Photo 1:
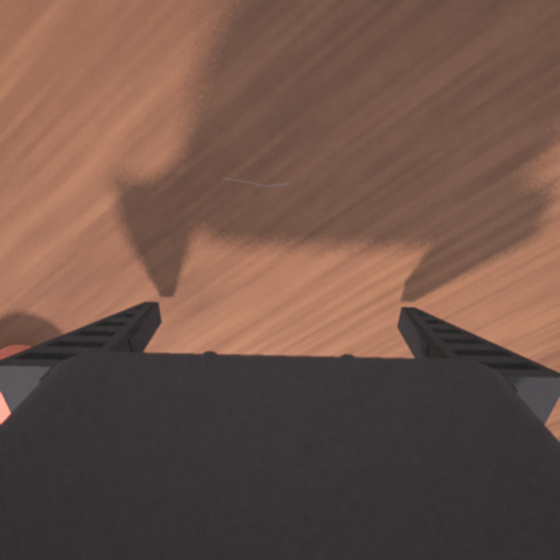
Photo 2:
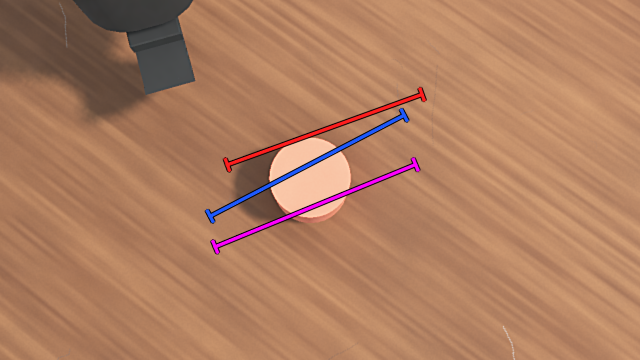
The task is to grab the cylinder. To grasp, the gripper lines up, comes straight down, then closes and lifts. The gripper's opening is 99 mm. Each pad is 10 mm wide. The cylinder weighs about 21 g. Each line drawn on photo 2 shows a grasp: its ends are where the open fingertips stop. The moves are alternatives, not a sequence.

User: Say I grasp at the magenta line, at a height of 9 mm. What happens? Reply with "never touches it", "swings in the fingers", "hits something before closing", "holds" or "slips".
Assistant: holds

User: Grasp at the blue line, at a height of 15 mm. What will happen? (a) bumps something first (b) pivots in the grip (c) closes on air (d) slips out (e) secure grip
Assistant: e
